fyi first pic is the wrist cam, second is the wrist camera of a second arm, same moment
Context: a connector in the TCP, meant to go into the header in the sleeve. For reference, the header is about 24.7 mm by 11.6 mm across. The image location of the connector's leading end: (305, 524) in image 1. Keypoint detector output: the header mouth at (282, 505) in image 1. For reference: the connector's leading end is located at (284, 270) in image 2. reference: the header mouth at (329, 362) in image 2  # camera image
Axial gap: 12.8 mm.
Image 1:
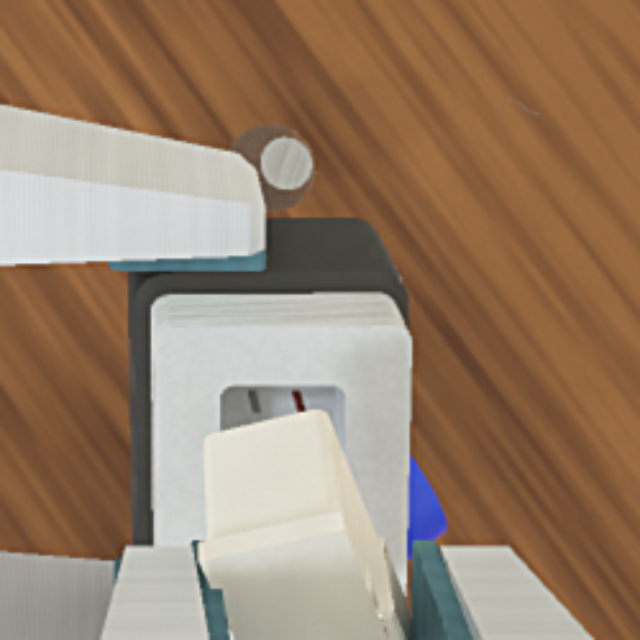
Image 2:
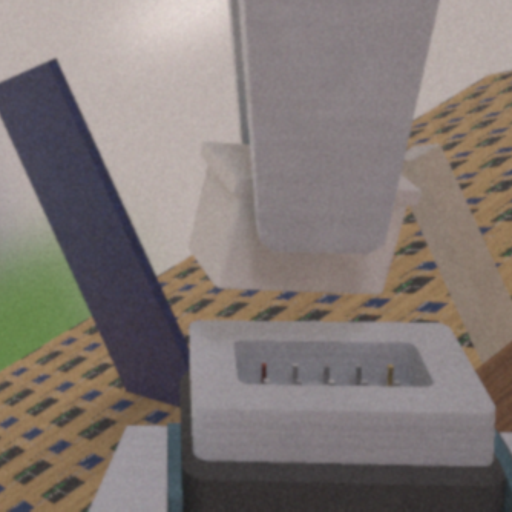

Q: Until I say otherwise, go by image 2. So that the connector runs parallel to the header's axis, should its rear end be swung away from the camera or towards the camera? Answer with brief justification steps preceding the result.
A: Leading end at (284, 270)
10 mm back along its center line: (302, 201)
If it were straight, that would be at (284, 198)
The difference has a component of 0.8 px towards the camera
At about 2.68 px/mm, that's 0.8 / 2.68 = 0.3 mm
Its rear end leans asin(0.3 / 10) = 2° that way, so its leading end points away from the camera
Answer: away
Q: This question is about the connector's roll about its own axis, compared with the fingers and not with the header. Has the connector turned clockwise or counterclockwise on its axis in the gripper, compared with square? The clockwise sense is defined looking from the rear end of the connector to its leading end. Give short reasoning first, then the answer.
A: Across its leading end, its midline runs from (200, 267) to (364, 274)
Square in the fingers, that would run from (194, 252) to (375, 289)
So it's rolled about 20° counterclockwise
Answer: counterclockwise
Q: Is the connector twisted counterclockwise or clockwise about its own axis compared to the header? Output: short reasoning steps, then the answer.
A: Across its leading end, its midline runs from (200, 267) to (364, 274)
Matched to the header, that would run from (194, 252) to (375, 289)
So it's rolled about 19° counterclockwise
Answer: counterclockwise
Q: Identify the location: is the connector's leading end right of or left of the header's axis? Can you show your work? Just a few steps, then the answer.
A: Leading end at (284, 270), header at (329, 362)
Gap along the axis ≈ 12.8 mm
Pushed straight in, it lands at (283, 361)
Its miss has a component of 45.9 px left
Scale that way ≈ 7.71 px/mm
Offset = 45.9 / 7.71 = 6.0 mm
Answer: left
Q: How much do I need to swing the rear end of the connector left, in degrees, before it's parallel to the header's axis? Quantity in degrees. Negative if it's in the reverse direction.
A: 13
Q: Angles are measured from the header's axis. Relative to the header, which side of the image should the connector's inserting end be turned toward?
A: Right
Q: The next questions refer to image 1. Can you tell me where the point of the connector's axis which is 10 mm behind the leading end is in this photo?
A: (315, 614)
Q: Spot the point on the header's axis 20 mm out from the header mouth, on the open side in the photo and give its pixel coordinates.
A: (314, 636)
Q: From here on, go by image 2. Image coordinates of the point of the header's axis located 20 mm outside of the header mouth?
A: (331, 219)
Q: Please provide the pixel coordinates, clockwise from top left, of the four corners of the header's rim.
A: (232, 340), (414, 342), (436, 387), (238, 384)
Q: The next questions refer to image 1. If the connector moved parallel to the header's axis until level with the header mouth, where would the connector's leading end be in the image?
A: (284, 447)
